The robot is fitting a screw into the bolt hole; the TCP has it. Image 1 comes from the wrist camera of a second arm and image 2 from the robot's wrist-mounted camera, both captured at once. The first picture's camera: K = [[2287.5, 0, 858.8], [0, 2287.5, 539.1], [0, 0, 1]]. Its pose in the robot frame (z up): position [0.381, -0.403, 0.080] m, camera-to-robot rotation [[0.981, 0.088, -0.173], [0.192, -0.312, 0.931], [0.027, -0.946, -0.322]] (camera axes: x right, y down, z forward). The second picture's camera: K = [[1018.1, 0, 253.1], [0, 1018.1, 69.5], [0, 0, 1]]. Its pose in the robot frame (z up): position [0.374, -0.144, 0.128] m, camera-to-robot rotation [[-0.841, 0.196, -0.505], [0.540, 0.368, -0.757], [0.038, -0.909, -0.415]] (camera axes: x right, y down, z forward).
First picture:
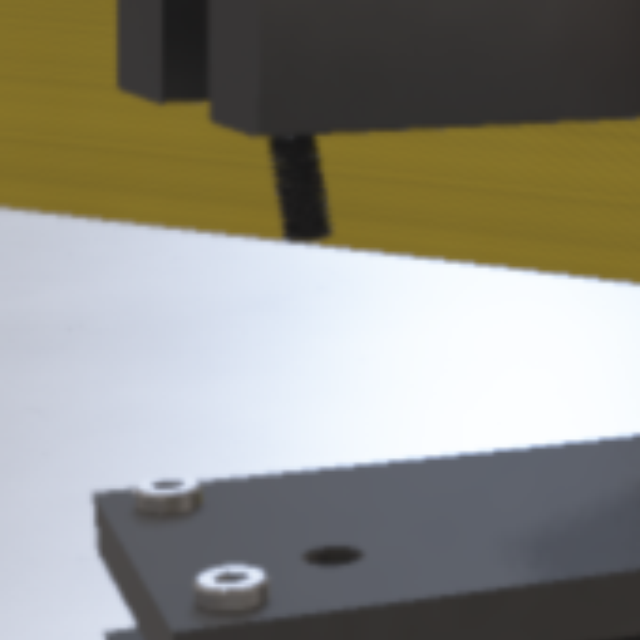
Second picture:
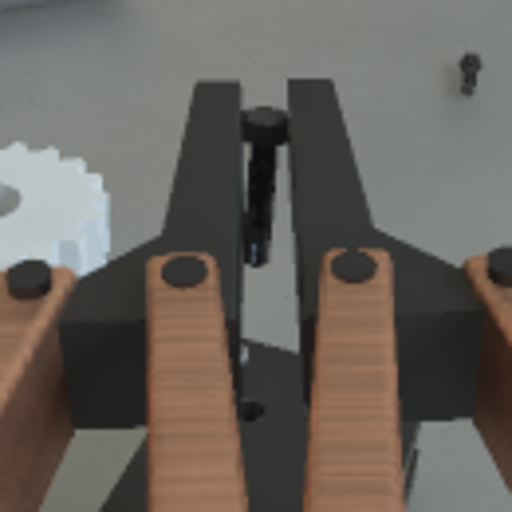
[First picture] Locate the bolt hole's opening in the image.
[333, 555]

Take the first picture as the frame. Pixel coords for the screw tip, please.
[308, 236]

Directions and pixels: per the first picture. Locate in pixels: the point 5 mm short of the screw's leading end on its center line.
[297, 172]

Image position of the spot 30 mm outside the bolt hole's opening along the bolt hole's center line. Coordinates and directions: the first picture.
[314, 185]

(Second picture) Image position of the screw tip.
[255, 260]

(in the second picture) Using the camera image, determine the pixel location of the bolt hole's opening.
[249, 409]

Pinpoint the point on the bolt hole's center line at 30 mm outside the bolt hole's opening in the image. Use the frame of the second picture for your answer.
[257, 241]

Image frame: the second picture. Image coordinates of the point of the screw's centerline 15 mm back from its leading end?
[262, 161]

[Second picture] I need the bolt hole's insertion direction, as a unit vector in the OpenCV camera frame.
[-0.04, 0.91, 0.42]

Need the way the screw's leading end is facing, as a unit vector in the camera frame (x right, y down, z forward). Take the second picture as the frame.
[-0.06, 0.95, 0.31]

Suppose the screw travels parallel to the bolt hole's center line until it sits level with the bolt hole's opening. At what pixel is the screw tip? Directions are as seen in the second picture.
[249, 405]

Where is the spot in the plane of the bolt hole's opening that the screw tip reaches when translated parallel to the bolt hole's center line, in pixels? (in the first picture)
[324, 558]
